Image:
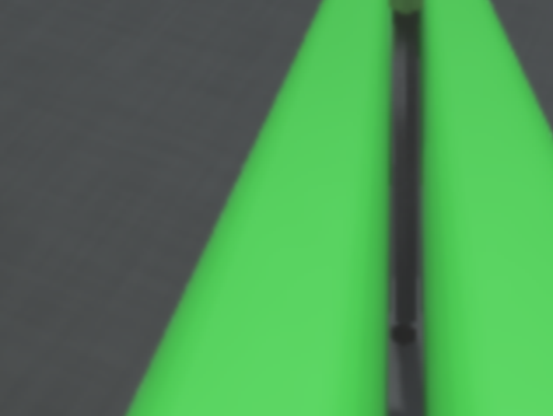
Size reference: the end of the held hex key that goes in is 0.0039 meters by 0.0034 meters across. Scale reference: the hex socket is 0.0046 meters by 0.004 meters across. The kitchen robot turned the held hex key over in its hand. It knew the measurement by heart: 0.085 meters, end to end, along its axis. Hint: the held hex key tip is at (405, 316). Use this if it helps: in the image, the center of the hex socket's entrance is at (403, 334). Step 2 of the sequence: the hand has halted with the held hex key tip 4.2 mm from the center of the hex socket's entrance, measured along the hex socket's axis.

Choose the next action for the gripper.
Tilt the held hex key's top 5° right, pivoting on its tip. Then push it straight in.
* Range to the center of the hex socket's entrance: 20.9 cm
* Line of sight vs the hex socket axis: 39°
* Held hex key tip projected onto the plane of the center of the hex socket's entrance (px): (403, 334)
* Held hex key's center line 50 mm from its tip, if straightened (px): (441, 67)
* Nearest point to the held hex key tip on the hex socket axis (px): (405, 316)
